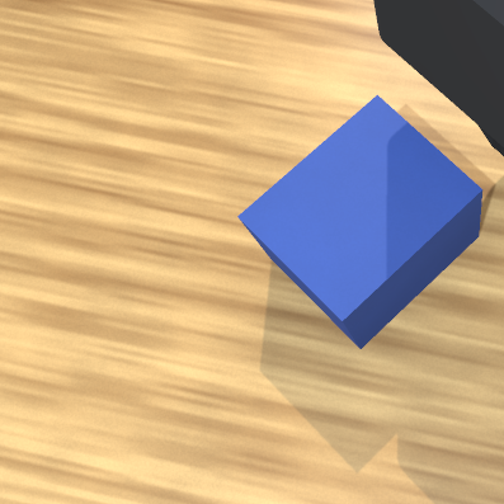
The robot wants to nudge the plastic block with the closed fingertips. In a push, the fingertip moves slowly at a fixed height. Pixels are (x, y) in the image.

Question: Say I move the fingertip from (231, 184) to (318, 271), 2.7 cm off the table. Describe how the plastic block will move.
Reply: It slides, and turns counterclockwise by about 40° (seen from above).
